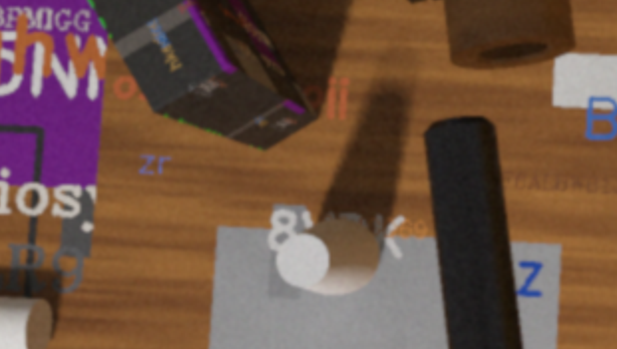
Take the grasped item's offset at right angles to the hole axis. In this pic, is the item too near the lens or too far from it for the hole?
Too near
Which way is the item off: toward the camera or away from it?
Toward the camera, 7.1 mm.
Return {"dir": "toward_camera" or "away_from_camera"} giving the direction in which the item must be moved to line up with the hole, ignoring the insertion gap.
{"dir": "away_from_camera"}
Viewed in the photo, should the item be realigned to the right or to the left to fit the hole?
Right
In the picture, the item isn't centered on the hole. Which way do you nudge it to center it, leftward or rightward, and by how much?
Rightward, 7.3 mm
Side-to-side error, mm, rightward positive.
-7.3 mm
